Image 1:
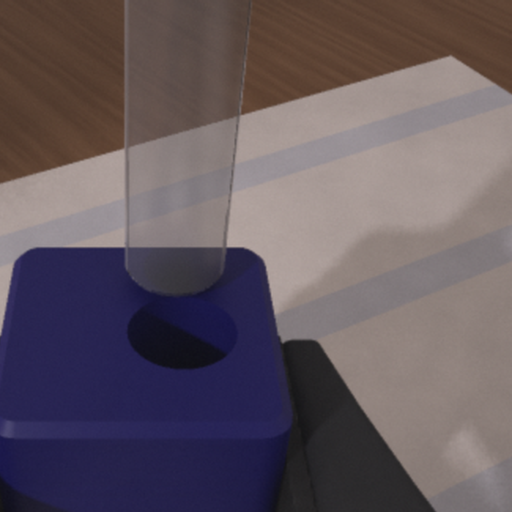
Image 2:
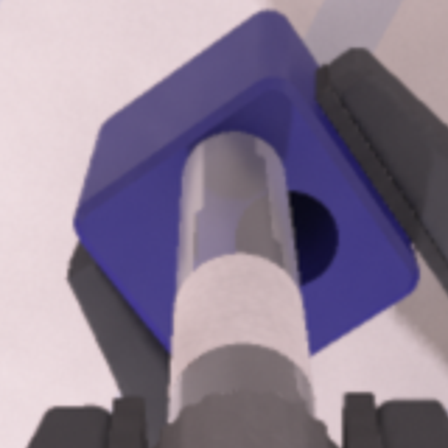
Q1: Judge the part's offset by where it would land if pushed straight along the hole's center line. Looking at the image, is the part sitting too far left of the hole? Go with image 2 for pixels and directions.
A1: Yes
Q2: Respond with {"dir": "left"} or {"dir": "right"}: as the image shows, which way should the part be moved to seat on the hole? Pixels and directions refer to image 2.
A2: {"dir": "right"}
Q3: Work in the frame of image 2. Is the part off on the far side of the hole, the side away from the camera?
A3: No
